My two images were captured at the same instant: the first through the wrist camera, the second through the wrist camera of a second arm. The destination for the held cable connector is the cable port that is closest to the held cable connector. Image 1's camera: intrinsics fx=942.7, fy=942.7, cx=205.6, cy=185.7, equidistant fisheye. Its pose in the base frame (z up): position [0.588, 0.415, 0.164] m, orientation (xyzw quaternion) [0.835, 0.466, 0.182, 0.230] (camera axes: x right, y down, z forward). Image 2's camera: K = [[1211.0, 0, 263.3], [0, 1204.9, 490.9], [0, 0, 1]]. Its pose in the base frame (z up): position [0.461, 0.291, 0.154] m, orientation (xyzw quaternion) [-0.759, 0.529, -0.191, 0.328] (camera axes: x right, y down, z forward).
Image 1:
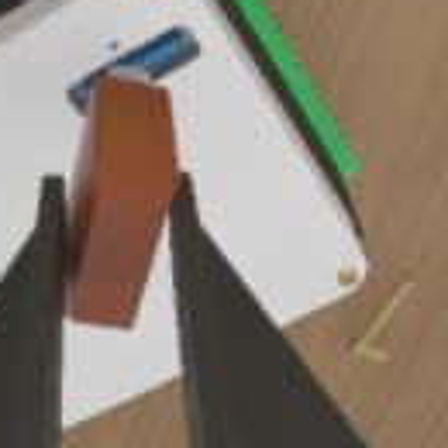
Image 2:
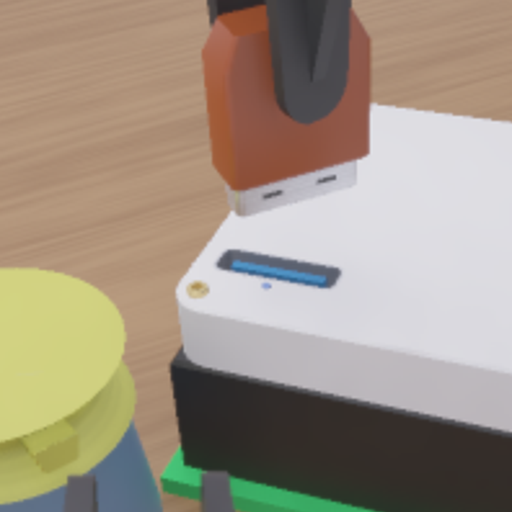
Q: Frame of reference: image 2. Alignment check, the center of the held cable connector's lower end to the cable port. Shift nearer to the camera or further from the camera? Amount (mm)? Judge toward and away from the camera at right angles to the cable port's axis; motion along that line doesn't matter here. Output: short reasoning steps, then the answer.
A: Image 2: leading end at (293, 193), cable port at (278, 268)
Image 1: leading end at (114, 133), cable port at (133, 72)
Let g be the gap along the axis, d the offset away from image 2's camera, and s the offset to the right in image 2
s ≈ 3.9 mm
In image 2 it looks 14.6 mm out along the axis: 0.82 g + 0.57 d - 0.01 s = 14.6
In image 1 it looks -3.8 mm across the axis (right is positive): 0.79 d - 0.61 s = -3.8
Solving: g = 19.1 mm, d = -1.8 mm
Final answer: 1.8 mm further
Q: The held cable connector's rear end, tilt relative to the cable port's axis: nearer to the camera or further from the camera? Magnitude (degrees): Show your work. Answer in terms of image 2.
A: Leading end at (293, 193)
10 mm back along its center line: (290, 148)
If it were straight, that would be at (290, 148)
The difference has a component of 0.0 px further from the camera
At about 2.63 px/mm, that's 0.0 / 2.63 = 0.0 mm
Its rear end leans asin(0.0 / 10) = 0° that way
Final answer: 0 degrees
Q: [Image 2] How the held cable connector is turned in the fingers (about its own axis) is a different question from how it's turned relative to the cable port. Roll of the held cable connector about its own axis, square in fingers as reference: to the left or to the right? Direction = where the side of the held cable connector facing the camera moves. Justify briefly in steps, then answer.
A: Across its leading end, its midline runs from (232, 210) to (352, 177)
Square in the fingers, that would run from (239, 217) to (344, 170)
So it's rolled about 13° to the left
Final answer: left
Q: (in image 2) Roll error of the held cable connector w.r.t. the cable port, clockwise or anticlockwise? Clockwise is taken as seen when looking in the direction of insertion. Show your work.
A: Across its leading end, its midline runs from (232, 210) to (352, 177)
Matched to the cable port, that would run from (232, 184) to (355, 203)
So it's rolled about 44° anticlockwise
Final answer: anticlockwise
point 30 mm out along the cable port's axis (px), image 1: (137, 155)
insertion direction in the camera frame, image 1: [-0.09, -0.55, 0.83]
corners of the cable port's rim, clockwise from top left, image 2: (227, 248), (344, 269), (332, 290), (212, 268)
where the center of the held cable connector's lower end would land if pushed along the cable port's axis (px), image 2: (296, 272)
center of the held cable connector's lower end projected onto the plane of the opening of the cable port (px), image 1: (113, 82)
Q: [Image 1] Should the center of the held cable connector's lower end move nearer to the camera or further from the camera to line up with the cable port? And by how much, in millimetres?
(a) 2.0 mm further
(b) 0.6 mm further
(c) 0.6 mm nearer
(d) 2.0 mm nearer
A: d
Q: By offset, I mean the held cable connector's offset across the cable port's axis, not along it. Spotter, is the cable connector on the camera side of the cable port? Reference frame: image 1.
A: No
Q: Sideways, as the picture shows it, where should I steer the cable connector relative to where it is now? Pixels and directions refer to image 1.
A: Further right
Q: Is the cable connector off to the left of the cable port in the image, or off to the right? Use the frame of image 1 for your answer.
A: It's off to the left.
